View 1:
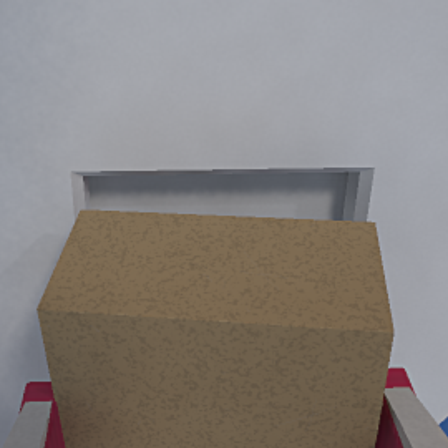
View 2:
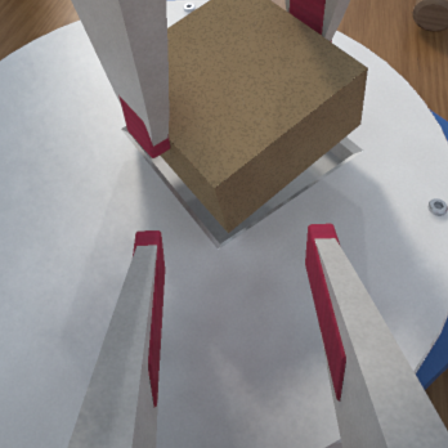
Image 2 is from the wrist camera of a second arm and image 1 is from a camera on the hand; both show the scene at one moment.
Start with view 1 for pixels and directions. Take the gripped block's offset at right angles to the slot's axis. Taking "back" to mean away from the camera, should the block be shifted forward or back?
forward

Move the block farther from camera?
No

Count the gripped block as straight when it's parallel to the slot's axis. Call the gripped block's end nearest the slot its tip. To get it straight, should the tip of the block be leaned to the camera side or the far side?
Lean it 2.5° to the far side.

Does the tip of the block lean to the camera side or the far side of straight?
It leans to the camera side, by 2.5°.

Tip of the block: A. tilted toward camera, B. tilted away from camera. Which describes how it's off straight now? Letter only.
A

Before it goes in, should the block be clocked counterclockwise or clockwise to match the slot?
clockwise

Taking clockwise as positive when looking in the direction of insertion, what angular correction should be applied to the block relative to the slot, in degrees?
1.9°

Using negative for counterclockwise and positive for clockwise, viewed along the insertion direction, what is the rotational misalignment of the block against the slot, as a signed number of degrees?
-1.9°

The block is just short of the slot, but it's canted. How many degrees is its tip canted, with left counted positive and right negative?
-9.2°

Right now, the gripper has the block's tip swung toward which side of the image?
Right

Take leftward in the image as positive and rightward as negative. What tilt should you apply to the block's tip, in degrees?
9.2°
